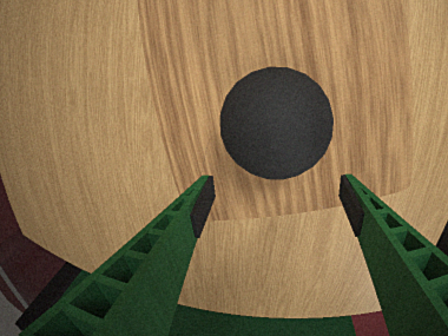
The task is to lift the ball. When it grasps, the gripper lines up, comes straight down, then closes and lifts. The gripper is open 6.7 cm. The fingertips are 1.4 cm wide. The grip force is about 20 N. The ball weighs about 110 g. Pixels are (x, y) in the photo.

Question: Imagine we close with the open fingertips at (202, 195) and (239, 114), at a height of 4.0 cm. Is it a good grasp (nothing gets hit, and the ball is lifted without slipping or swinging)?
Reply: No
